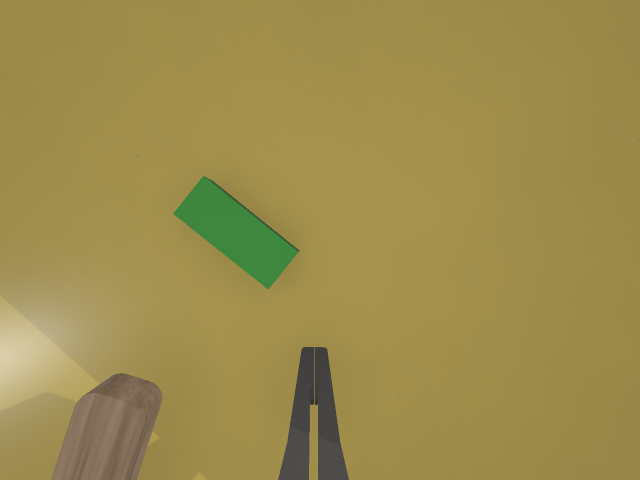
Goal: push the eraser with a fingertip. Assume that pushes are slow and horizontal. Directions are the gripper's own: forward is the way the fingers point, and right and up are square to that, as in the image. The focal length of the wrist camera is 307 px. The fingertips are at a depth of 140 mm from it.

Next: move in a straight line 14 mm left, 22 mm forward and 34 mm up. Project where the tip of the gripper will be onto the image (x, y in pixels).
(283, 261)

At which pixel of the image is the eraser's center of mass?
(239, 233)

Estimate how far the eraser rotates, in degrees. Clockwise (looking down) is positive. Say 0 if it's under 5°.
-7
